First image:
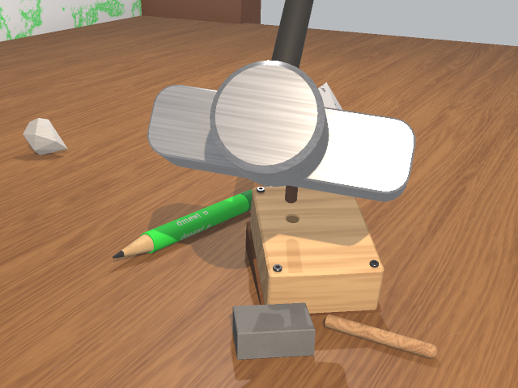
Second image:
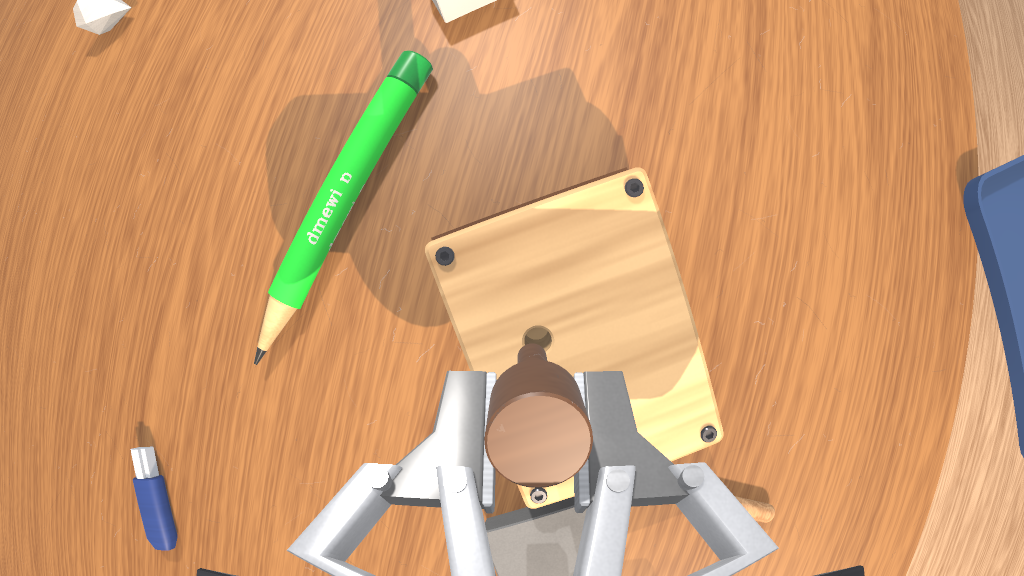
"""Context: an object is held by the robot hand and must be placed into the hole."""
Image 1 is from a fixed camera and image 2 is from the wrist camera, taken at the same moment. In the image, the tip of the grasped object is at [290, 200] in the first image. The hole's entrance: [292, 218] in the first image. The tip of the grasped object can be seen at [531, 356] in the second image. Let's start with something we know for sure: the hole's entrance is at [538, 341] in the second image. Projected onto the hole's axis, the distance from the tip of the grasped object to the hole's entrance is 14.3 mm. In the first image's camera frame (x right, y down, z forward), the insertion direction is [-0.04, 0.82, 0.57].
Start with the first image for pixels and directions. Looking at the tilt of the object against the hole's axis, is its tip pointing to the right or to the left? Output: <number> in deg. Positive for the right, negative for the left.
0

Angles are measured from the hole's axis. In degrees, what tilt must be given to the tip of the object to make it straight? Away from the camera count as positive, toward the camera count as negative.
-2°

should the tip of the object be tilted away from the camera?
no

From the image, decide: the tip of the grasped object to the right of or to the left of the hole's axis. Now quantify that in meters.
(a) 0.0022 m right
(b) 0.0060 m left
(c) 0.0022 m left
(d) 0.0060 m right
c

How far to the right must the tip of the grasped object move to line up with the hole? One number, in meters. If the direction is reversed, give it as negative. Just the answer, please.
0.0022
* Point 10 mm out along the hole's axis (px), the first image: [293, 205]
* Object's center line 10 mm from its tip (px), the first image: [291, 187]
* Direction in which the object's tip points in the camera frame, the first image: [-0.04, 0.80, 0.60]
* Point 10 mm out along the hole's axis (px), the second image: [539, 349]
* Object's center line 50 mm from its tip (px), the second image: [538, 440]
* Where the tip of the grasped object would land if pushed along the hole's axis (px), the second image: [530, 343]
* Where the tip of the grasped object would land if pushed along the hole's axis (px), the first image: [289, 218]
